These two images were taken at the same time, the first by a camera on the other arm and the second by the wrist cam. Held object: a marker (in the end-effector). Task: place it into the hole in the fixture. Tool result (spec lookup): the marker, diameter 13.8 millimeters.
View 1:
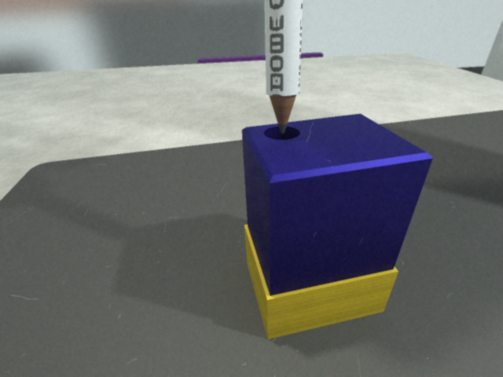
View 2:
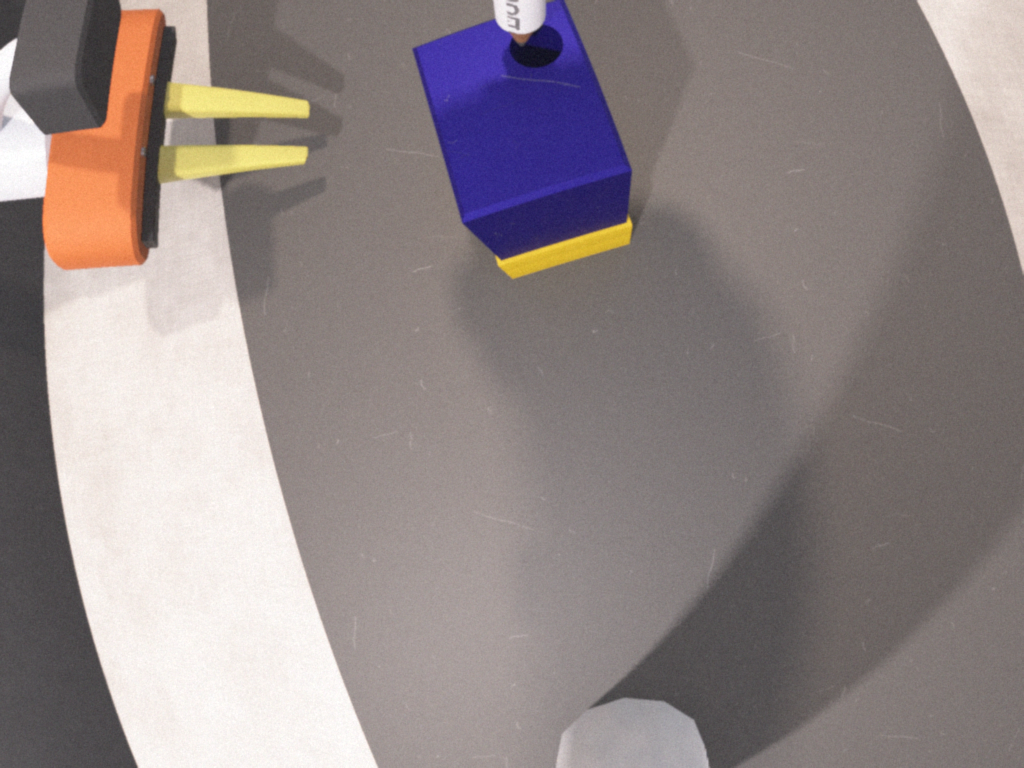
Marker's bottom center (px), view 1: (282, 132)
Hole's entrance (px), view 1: (281, 132)
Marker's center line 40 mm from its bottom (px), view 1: (283, 28)
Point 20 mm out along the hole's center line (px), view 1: (282, 87)
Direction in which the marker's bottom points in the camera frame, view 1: [0.04, 0.89, 0.45]
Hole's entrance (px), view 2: (536, 45)
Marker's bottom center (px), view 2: (521, 44)
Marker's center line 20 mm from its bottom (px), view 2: (520, 7)
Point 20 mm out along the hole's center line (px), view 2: (526, 9)
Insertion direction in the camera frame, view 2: [0.18, -0.03, 0.98]
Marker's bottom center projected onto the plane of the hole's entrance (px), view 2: (522, 46)
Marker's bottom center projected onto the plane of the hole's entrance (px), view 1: (282, 136)

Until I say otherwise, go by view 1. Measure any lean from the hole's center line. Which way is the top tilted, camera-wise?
Away from the camera.

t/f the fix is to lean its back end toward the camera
true

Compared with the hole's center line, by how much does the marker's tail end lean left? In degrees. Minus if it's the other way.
1

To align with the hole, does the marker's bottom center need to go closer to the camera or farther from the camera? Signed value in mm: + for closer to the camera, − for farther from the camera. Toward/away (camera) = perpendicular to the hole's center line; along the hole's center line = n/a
-4.2

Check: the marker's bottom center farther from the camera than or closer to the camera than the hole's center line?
Closer

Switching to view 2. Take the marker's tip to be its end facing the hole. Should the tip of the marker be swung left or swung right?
It should be swung right.

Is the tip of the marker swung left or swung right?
It's swung left.
